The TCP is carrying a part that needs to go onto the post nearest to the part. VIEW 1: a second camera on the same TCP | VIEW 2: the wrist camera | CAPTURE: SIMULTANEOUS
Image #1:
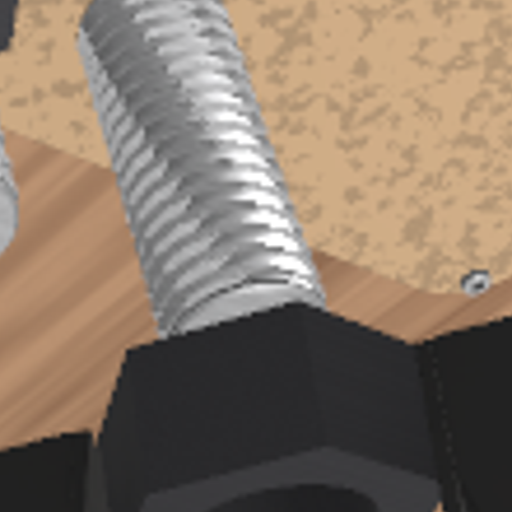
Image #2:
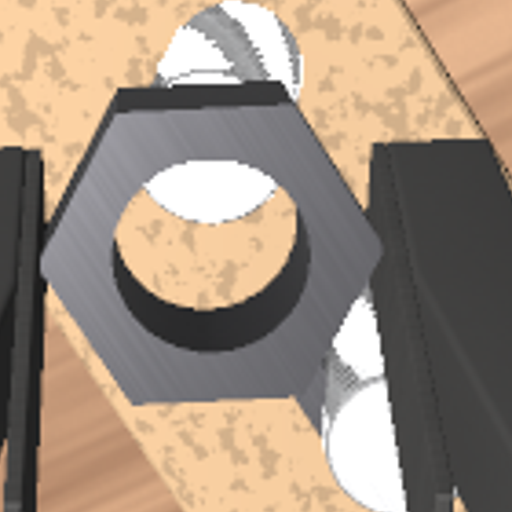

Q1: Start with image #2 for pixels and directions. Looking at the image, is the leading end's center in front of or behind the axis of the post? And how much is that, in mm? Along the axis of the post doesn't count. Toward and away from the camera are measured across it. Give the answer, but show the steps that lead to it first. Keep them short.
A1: Image #2: leading end at (205, 220), post at (208, 148)
Image #1: leading end at (255, 389), post at (249, 339)
Let g be the gap along the axis, d the offset away from image #2's camera, and s the offset to the right in image #2
s ≈ 1.7 mm
In image #2 it looks 6.4 mm out along the axis: 0.25 g + 0.97 d - 0.02 s = 6.4
In image #1 it looks 4.3 mm out along the axis: 0.83 g - 0.54 d - 0.11 s = 4.3
Solving: g = 8.3 mm, d = 4.5 mm
Answer: 4.5 mm behind

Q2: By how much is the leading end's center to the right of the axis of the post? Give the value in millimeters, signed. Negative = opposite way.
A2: 1.7

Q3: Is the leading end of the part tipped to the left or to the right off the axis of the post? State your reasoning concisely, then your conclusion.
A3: Leading end at (205, 220)
10 mm back along its center line: (209, 247)
If it were straight, that would be at (196, 252)
The difference has a component of 11.2 px to the right
At about 11.53 px/mm, that's 11.2 / 11.53 = 1.0 mm
Its rear end leans asin(1.0 / 10) = 6° that way, so its leading end points to the left
Answer: left

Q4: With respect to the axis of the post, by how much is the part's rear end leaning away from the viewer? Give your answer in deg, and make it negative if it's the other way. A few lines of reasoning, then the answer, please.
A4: If it were straight, the part would be seen about 17° from end-on
It's seen about 13° from end-on
Its rear end leans 17 - 13 = 4° toward the viewer, so its leading end points away from the viewer
Answer: -4

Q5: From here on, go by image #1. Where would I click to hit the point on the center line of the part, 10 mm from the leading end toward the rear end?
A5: (273, 492)

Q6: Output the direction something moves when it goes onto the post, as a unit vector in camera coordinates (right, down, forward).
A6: [-0.24, -0.82, 0.52]

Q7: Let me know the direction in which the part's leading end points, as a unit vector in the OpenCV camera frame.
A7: [-0.15, -0.87, 0.47]

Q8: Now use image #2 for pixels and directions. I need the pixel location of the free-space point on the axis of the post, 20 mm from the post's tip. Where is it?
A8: (190, 204)

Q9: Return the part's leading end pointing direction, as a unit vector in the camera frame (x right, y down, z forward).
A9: [-0.02, -0.21, 0.98]

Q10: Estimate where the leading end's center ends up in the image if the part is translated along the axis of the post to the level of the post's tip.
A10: (212, 196)

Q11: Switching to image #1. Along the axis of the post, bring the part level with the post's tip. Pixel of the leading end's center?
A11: (232, 314)

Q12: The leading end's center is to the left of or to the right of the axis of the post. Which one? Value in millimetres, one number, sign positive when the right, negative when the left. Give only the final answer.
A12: -0.8

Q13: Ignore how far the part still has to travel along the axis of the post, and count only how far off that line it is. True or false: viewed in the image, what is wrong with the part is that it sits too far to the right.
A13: False

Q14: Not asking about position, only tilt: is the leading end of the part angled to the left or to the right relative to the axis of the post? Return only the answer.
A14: right

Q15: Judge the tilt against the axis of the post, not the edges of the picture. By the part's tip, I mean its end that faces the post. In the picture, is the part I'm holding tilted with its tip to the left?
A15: No
